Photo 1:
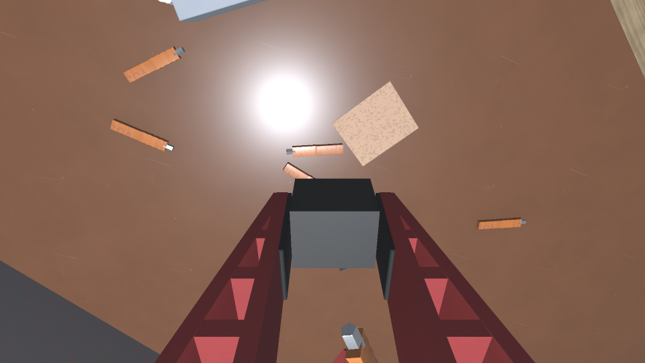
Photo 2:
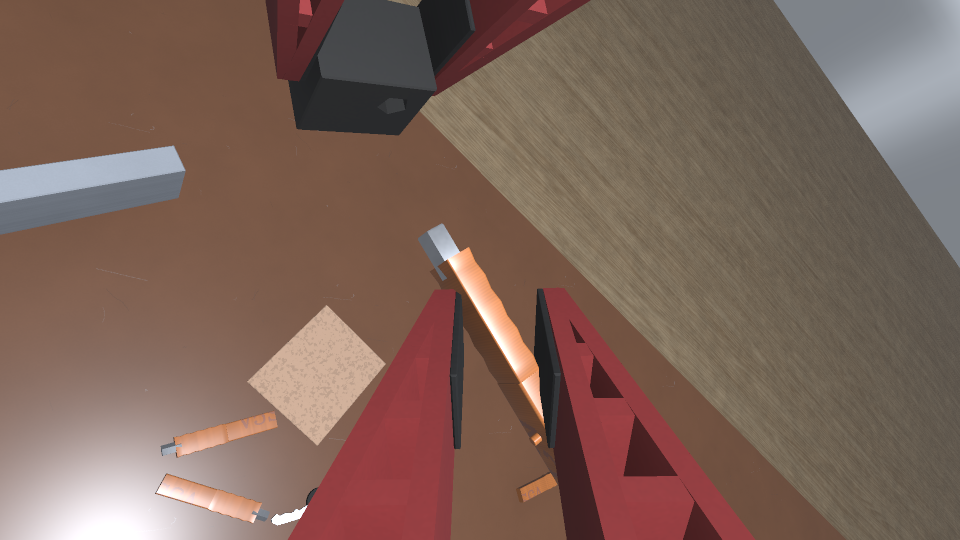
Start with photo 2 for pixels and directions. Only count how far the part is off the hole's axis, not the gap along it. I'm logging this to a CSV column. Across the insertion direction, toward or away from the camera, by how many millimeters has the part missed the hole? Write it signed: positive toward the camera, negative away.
3.3

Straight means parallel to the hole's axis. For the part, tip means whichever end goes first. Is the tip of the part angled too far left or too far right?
Too far left

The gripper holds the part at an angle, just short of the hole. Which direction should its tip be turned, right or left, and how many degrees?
Right, 19 degrees

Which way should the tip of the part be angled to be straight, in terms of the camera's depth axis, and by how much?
Away from the camera, 9°

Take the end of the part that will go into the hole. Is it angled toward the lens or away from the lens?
Toward the lens

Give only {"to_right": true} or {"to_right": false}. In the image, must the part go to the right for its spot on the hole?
{"to_right": false}
